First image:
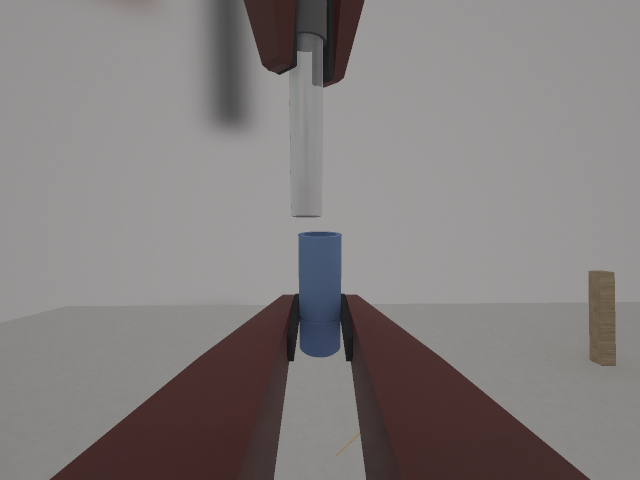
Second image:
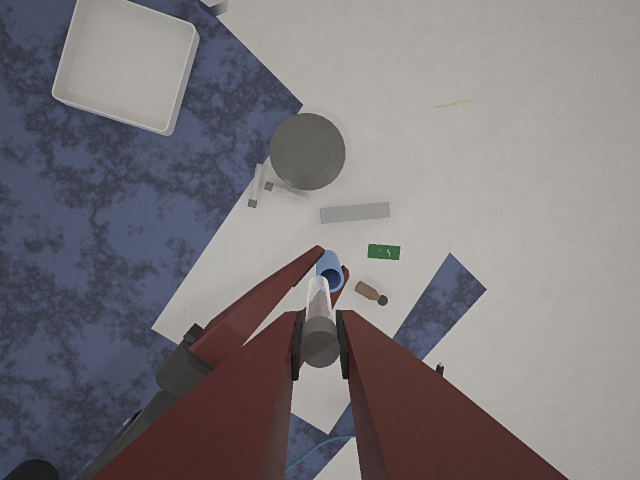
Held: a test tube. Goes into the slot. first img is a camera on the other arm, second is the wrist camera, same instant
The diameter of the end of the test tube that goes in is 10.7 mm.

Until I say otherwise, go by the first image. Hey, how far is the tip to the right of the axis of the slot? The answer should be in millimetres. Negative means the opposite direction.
-5
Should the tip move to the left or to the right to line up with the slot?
Right
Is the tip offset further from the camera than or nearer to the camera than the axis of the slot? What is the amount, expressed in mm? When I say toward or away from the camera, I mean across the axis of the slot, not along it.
Nearer, 5 mm
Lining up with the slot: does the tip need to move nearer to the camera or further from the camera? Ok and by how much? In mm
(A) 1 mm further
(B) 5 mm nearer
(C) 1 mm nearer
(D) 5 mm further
D
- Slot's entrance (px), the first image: (320, 234)
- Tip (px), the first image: (306, 216)
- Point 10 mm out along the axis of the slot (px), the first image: (320, 205)
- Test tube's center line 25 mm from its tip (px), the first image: (306, 139)
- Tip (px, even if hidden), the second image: (318, 284)
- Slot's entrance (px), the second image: (330, 279)
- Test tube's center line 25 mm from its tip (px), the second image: (318, 302)
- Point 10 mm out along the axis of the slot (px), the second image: (330, 285)
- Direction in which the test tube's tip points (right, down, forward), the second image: [-0.01, -0.17, 0.98]
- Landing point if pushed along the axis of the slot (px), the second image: (318, 280)
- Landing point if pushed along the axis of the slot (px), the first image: (306, 236)
